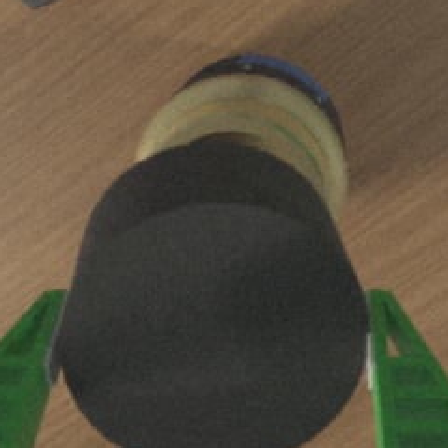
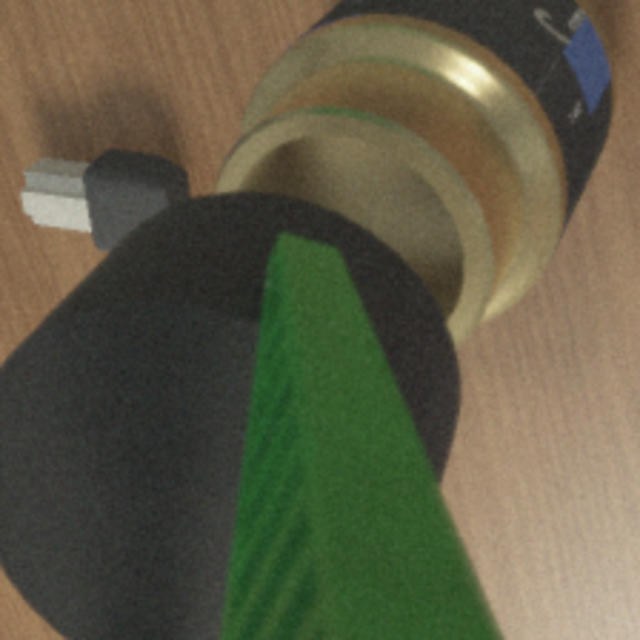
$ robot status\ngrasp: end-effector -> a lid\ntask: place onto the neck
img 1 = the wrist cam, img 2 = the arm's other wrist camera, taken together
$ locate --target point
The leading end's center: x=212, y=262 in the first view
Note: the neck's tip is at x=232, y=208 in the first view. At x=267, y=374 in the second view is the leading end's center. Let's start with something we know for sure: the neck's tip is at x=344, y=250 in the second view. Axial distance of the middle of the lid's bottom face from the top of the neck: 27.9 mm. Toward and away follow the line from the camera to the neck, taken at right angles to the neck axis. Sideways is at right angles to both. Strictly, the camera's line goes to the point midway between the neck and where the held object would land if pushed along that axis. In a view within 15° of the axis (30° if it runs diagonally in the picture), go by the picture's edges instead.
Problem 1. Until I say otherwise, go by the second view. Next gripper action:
Tilt the lid's tail end 3.5 deg left and 9.4 deg away from the camera, pivoting on its leading end. Move the lid 1.5 mm left and 0.6 mm towards the camera. Then slide it straight on.
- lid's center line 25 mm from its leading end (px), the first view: x=217, y=334
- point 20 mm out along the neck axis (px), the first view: x=221, y=240
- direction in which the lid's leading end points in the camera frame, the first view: [-0.14, -0.36, 0.92]
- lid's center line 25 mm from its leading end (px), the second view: x=197, y=495
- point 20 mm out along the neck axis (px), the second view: x=285, y=328
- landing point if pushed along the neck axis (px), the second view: x=351, y=260
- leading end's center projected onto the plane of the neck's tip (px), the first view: x=228, y=214

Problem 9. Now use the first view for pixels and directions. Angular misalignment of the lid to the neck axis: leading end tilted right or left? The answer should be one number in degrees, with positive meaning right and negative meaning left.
-9.8

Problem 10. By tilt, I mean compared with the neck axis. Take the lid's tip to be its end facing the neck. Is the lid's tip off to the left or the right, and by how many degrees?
The left, 9.8°
